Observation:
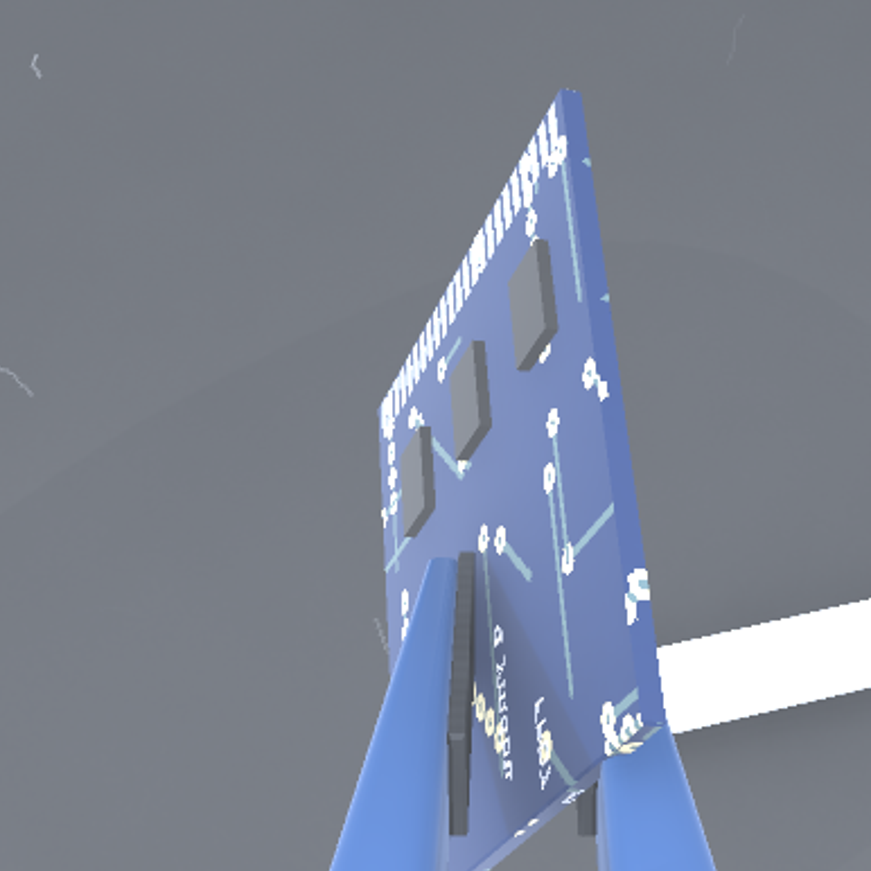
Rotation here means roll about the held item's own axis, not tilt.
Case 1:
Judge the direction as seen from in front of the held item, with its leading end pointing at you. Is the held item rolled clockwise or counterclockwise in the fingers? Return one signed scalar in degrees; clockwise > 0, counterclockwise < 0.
-19.9
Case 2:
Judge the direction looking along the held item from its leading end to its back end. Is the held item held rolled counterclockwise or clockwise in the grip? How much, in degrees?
19.9° counterclockwise
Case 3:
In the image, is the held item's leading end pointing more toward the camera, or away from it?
away
